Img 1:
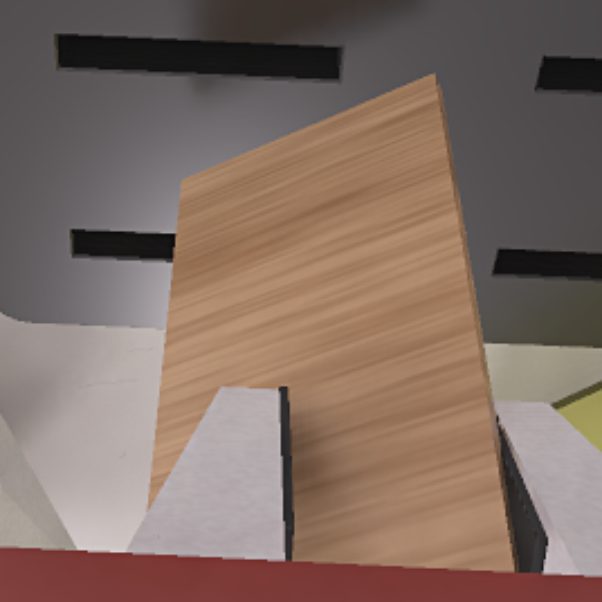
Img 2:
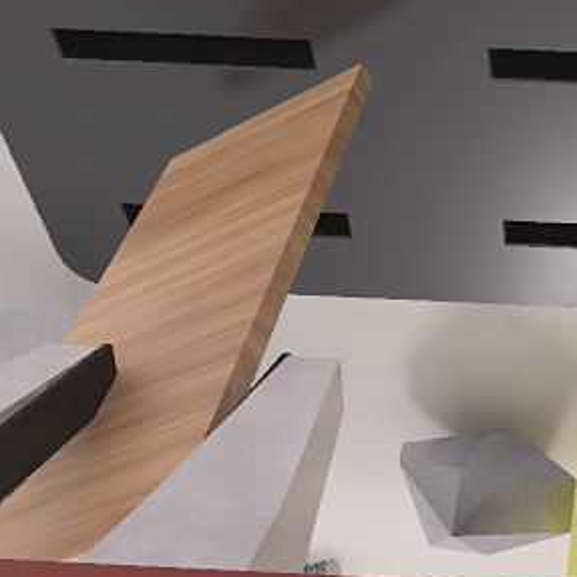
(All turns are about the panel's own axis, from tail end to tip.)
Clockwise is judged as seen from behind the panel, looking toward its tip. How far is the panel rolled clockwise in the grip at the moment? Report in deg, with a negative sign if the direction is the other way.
-29
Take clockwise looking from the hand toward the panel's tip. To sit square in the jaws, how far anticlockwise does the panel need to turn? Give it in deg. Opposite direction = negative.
-29
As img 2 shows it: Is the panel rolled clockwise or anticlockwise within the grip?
Anticlockwise
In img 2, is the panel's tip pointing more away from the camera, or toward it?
Away
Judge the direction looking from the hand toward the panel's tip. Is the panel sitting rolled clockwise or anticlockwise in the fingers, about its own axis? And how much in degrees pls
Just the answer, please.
Anticlockwise, 29°
